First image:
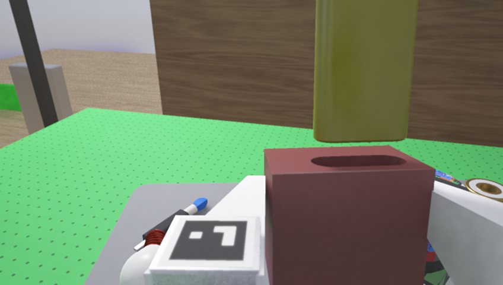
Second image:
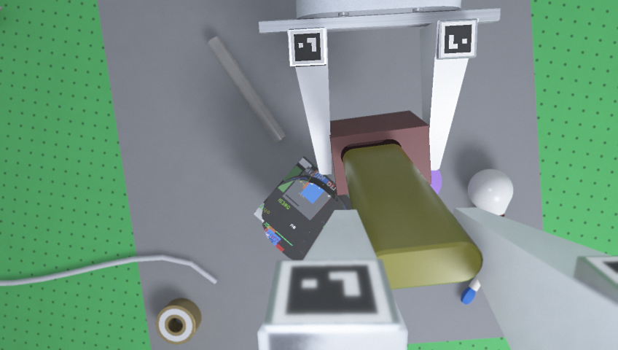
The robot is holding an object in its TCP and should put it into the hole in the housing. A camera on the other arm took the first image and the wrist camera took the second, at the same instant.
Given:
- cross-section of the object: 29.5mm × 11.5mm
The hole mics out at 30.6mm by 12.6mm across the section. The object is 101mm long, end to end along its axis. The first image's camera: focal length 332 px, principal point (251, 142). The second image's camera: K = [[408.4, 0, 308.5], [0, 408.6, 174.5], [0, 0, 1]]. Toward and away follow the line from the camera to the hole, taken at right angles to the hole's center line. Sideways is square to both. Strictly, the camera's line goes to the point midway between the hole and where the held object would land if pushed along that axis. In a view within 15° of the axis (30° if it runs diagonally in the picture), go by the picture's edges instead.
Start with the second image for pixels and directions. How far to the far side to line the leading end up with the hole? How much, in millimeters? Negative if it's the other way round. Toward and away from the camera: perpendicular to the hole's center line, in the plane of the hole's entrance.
0.0
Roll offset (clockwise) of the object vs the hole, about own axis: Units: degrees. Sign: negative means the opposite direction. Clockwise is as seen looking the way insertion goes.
0
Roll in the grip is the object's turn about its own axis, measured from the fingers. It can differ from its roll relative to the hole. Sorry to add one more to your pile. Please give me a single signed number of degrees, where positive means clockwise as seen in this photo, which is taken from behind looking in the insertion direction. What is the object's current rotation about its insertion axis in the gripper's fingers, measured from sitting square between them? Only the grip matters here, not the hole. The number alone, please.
-6
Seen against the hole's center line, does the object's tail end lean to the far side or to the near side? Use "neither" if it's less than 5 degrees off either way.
neither
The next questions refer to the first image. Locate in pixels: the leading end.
(359, 139)
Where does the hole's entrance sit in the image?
(358, 160)
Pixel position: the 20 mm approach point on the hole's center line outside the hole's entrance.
(361, 98)
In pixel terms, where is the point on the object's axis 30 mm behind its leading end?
(364, 41)
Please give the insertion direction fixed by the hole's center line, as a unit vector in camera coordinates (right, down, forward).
[0.02, 0.98, 0.22]
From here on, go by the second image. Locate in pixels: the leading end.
(373, 157)
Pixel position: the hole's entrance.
(371, 153)
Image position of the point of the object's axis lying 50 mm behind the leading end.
(390, 194)
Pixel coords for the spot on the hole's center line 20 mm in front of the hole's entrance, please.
(376, 165)
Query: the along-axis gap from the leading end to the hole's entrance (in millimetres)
7.1 mm
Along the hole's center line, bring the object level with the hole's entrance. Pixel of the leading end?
(371, 153)
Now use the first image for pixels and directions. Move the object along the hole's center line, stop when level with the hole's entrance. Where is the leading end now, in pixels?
(358, 160)
